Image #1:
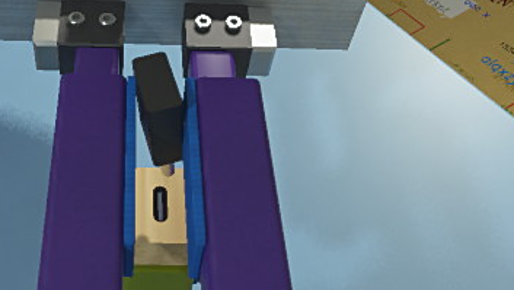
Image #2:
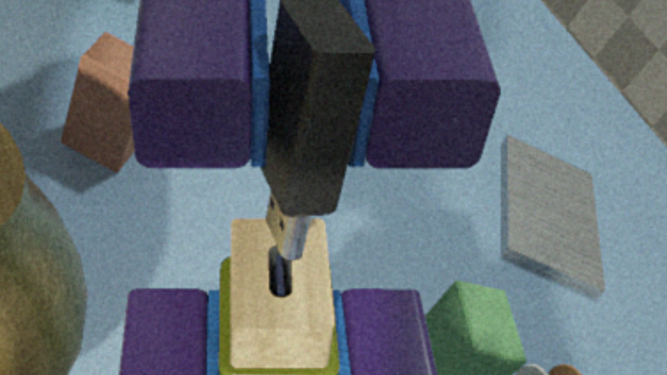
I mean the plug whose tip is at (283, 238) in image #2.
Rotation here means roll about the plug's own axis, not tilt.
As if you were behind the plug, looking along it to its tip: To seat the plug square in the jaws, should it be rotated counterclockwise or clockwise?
Clockwise
